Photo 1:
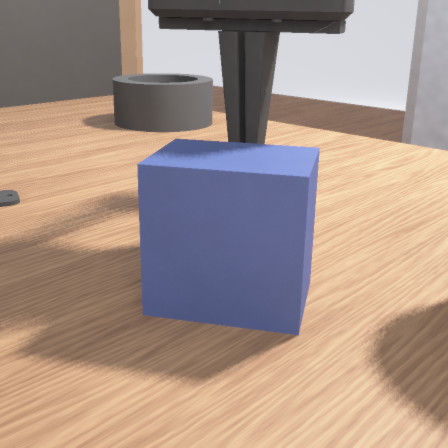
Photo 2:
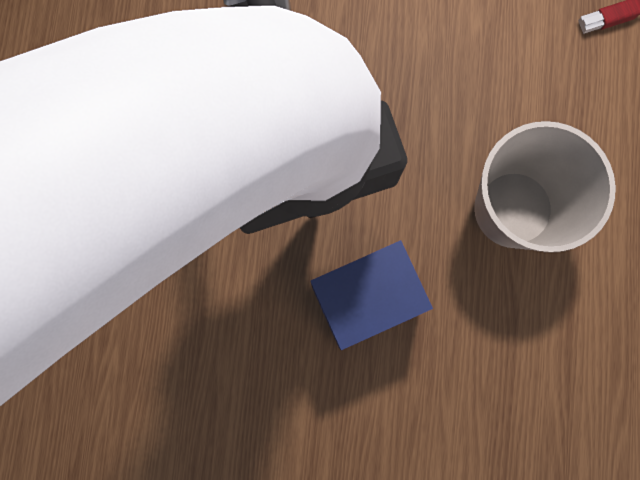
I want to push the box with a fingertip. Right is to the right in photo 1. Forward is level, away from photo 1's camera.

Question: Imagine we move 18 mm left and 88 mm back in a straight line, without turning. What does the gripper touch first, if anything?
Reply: The box
